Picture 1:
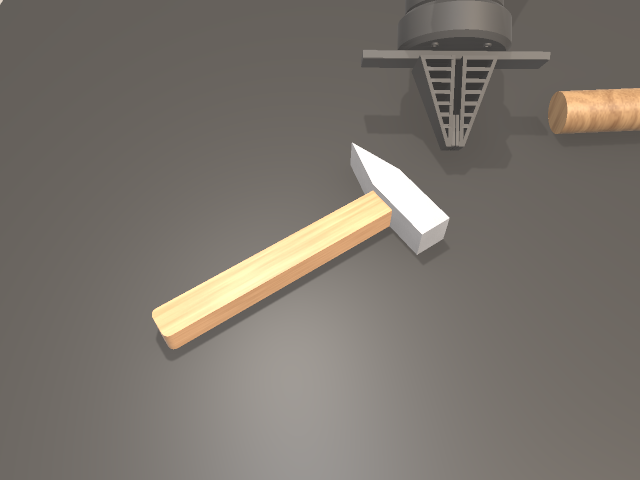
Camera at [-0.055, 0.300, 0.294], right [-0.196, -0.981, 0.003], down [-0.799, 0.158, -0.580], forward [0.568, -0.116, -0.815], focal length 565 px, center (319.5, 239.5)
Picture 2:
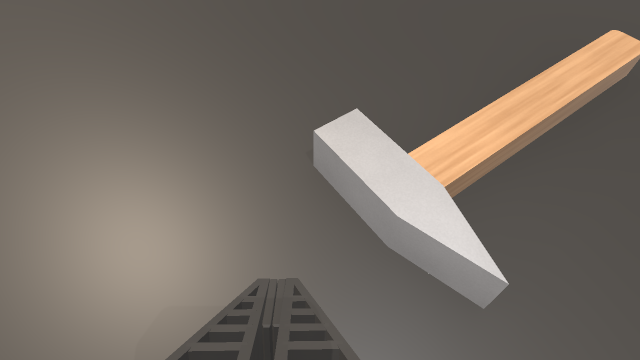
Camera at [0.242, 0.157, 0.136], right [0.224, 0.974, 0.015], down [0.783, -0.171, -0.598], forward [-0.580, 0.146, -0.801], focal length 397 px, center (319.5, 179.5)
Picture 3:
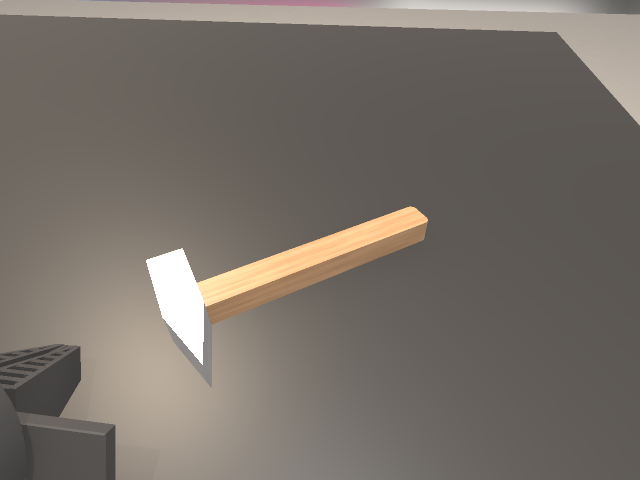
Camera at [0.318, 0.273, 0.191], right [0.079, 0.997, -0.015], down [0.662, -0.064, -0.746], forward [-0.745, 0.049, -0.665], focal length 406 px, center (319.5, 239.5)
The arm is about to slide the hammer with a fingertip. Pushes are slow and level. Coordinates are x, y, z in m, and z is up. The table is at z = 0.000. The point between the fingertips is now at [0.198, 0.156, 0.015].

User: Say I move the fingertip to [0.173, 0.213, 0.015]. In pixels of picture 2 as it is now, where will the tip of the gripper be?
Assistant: [422, 202]

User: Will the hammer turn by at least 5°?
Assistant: Yes.
